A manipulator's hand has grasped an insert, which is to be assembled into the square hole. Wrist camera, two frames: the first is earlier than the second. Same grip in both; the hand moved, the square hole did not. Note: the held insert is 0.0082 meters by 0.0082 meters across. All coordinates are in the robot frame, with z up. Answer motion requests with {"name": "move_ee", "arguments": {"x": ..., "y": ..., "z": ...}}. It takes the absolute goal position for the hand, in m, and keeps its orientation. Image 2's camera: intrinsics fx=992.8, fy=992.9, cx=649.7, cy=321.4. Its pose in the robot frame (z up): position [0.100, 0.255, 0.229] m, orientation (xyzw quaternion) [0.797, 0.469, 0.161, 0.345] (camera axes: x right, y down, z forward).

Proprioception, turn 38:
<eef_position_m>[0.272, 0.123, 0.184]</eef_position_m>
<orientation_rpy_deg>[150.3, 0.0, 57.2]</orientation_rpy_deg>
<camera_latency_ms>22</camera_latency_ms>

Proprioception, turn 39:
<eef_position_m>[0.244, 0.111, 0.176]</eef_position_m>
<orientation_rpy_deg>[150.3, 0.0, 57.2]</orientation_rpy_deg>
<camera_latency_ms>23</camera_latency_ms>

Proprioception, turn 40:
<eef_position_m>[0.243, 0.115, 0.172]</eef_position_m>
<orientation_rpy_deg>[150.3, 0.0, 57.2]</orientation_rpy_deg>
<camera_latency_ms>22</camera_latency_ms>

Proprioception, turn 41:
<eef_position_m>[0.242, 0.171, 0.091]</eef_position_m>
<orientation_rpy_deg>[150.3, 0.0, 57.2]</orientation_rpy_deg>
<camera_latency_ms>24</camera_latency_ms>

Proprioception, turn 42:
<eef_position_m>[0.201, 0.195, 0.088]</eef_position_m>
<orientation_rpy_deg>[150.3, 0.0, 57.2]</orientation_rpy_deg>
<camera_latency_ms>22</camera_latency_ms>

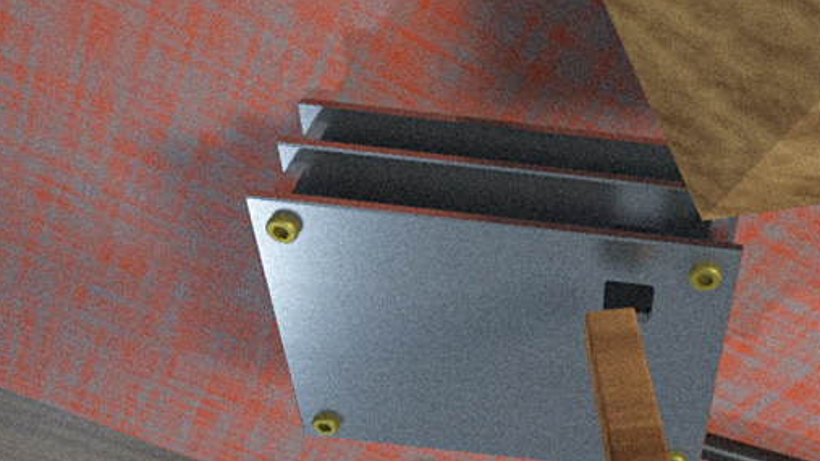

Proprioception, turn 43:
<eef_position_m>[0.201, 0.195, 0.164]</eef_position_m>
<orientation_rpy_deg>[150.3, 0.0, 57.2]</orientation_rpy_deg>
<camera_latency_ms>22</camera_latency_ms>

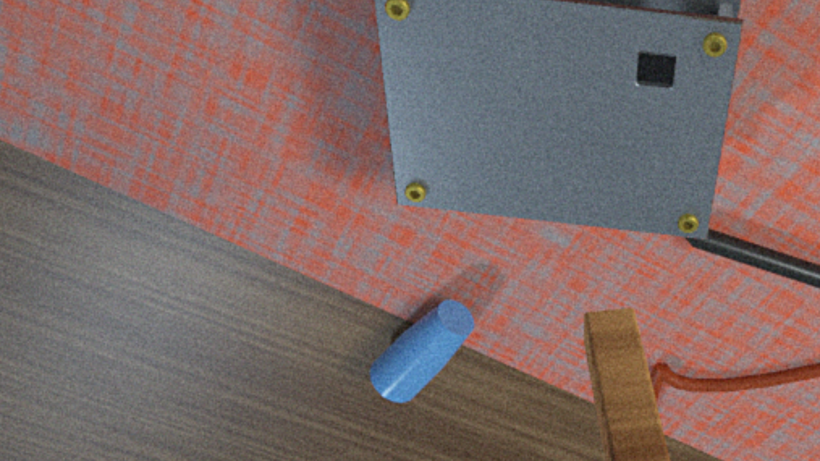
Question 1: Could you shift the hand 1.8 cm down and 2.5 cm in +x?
{"name": "move_ee", "arguments": {"x": 0.226, "y": 0.195, "z": 0.146}}
